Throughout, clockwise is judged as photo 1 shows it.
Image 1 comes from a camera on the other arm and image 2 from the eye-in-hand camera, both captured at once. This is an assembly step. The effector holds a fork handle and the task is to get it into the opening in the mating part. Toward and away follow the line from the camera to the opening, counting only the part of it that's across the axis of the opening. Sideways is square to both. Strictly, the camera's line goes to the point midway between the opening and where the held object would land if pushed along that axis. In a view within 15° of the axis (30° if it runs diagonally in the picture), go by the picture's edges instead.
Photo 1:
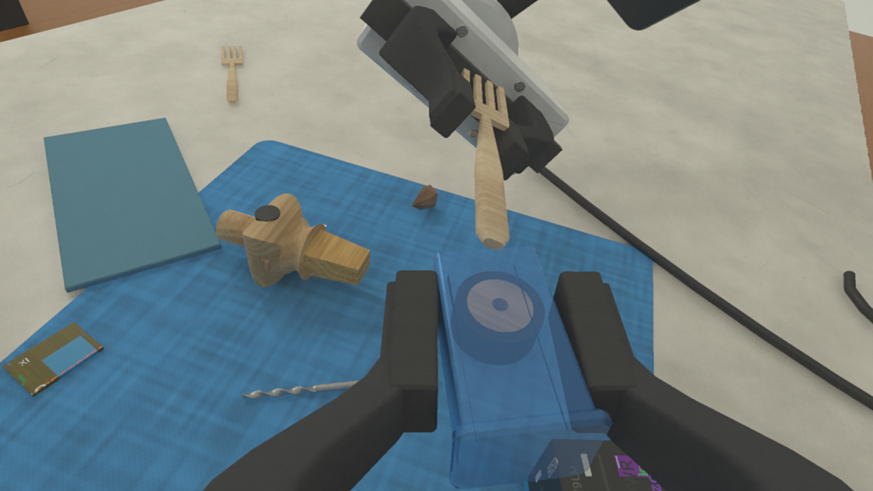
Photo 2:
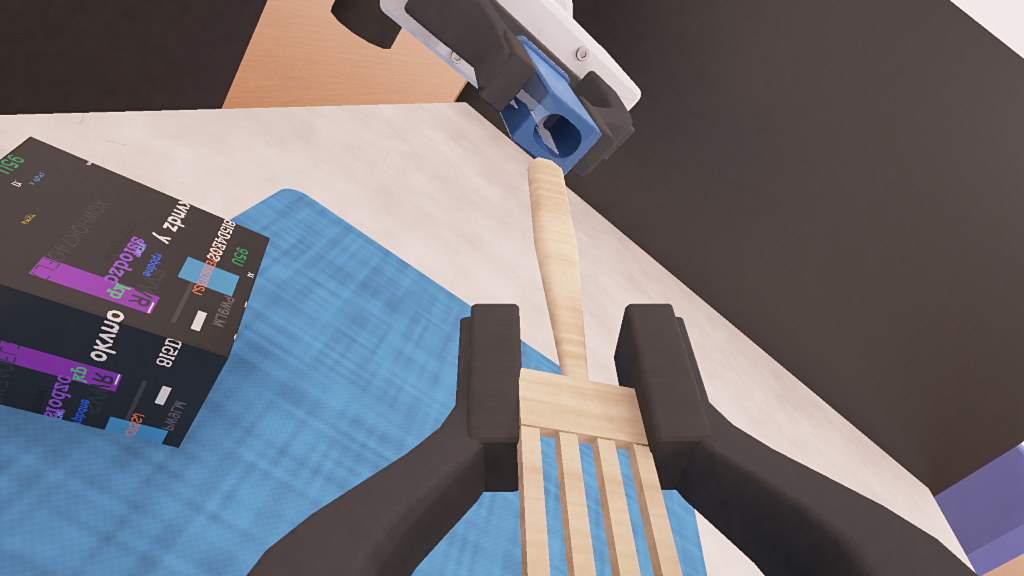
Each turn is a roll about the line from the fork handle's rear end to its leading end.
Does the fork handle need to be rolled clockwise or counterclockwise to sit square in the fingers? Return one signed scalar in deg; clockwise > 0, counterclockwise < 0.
15

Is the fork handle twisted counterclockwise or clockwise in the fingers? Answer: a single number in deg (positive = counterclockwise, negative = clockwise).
15

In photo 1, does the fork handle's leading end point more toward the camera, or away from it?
Toward
